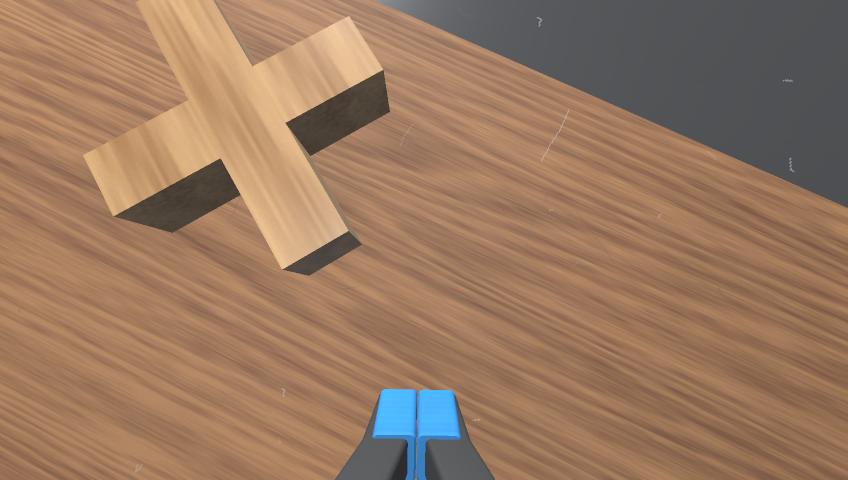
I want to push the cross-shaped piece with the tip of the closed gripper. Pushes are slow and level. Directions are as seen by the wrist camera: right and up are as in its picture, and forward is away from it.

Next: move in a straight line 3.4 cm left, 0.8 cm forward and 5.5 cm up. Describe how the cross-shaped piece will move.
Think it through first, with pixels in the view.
The push goes from (417, 409) to (311, 227).
In the view, it goes mostly up.
The center of mass is at (255, 130). Projected to the push's height, it's at (260, 135).
The push's line passes through the center of mass.
Pushing up, through the center of mass, slides it with almost no turn.
Answer: It slides along with almost no turn.
